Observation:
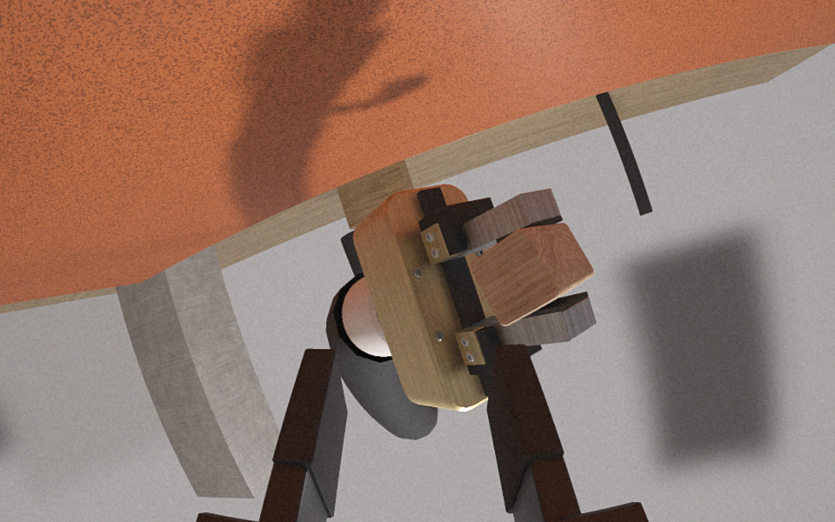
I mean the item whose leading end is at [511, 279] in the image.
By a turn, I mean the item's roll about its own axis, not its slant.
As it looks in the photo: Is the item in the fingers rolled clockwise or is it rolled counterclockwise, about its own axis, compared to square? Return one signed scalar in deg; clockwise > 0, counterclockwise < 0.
-13

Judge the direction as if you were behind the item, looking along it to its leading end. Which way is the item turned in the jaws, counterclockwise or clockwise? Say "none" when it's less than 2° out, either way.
clockwise

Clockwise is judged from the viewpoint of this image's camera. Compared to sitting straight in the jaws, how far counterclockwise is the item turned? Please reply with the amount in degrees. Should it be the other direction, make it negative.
13

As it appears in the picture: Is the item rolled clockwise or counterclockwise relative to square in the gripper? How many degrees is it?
counterclockwise, 13°
